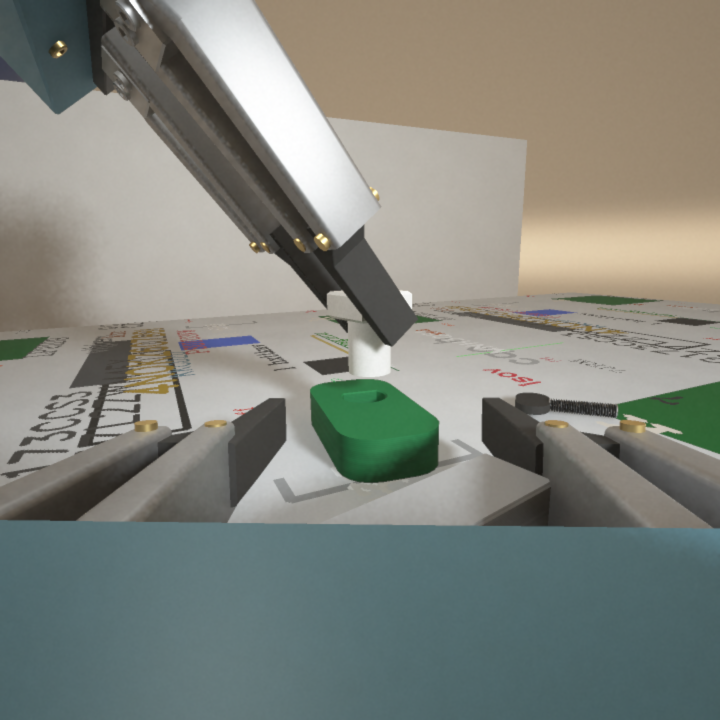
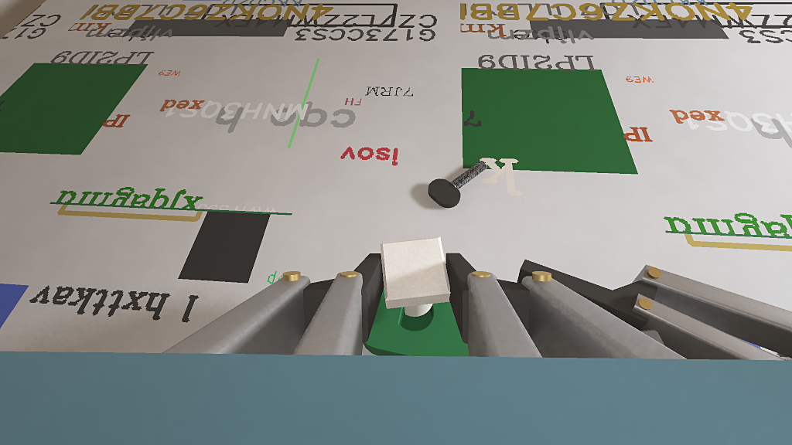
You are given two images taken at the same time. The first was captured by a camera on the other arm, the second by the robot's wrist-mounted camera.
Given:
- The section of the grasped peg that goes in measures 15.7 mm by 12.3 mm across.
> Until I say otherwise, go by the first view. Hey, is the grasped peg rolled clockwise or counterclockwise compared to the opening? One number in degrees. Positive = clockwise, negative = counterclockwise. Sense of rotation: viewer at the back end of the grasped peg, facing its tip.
-18.5

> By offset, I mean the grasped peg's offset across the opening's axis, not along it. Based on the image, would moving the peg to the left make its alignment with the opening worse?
No

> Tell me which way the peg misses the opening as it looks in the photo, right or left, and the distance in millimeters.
Right, 2.2 millimeters
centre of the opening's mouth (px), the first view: (364, 395)
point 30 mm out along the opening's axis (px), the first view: (363, 316)
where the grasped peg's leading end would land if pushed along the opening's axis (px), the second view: (414, 306)
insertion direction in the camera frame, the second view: [0.05, 0.54, 0.84]
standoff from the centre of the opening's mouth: 9.2 mm
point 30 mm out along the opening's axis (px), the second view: (413, 282)
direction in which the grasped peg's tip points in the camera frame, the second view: [0.05, 0.54, 0.84]
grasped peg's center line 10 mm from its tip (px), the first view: (369, 345)
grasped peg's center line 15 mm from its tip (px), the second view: (414, 283)
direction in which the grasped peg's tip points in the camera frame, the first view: [0.02, 0.97, 0.23]
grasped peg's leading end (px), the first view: (369, 371)
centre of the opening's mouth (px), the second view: (413, 311)

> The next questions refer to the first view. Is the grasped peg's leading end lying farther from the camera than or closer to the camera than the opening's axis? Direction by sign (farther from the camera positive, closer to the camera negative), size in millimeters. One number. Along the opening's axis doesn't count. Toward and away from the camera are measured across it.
0.8

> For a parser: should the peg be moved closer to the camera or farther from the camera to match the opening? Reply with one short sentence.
It should be moved closer to the camera.
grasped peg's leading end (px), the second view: (414, 298)
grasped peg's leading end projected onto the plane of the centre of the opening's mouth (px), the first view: (369, 394)
